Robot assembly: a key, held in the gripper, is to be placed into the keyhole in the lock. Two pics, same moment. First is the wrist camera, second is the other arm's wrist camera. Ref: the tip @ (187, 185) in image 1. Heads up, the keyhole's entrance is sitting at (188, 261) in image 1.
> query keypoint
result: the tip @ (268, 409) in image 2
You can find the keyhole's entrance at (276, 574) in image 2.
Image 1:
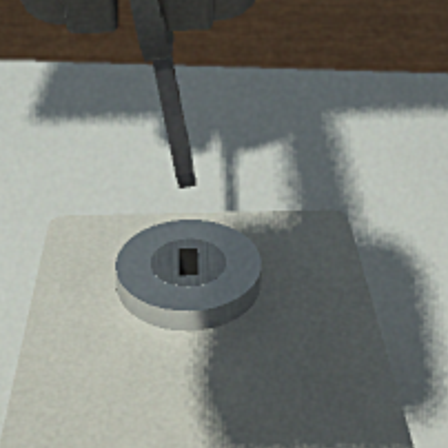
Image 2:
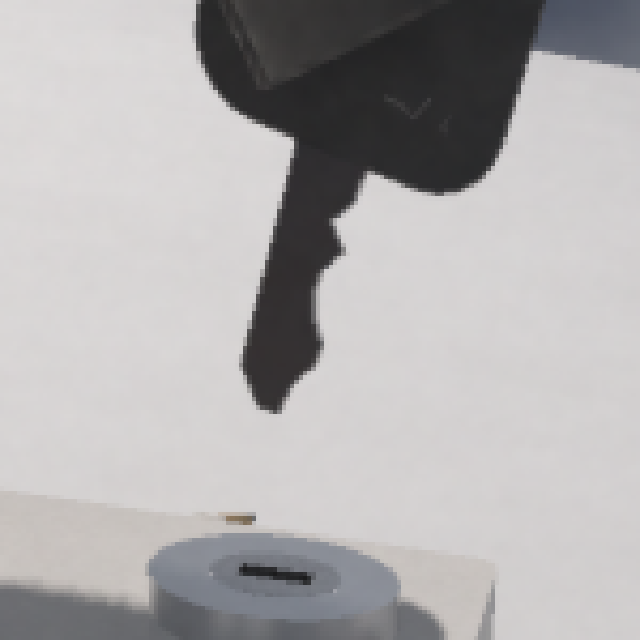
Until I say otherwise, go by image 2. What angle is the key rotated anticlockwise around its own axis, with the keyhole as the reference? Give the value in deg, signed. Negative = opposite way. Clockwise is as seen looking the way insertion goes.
1

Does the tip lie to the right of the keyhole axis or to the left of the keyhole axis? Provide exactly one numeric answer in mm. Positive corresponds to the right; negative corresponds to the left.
-1

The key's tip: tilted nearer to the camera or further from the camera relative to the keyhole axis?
Nearer

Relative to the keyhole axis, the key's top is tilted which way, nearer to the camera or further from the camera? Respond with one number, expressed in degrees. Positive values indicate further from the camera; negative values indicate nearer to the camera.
7

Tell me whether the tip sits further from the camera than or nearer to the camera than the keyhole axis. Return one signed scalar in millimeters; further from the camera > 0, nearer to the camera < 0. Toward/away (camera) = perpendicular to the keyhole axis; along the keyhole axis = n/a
0

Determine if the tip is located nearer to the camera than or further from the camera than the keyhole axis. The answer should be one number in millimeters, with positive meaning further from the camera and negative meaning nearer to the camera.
0
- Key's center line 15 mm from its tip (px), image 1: (169, 94)
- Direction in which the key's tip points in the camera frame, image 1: [0.18, 0.96, 0.23]
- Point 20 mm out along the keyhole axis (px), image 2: (276, 358)
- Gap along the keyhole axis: 15 mm
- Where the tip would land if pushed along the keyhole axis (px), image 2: (269, 574)
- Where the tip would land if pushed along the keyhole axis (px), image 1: (189, 264)
